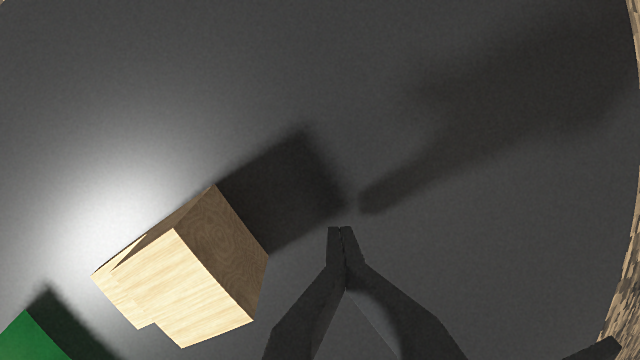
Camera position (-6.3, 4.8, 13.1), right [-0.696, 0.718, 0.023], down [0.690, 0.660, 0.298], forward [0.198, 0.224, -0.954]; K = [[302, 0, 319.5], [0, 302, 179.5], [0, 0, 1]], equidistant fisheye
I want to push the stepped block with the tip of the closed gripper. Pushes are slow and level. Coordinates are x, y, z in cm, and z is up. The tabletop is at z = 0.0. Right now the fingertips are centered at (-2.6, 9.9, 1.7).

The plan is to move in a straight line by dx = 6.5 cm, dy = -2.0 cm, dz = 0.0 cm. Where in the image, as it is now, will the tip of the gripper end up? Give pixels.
(215, 295)

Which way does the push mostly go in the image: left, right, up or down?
left

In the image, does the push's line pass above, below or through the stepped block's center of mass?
Below it

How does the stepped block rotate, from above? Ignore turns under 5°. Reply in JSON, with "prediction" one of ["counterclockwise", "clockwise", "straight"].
{"prediction": "clockwise"}
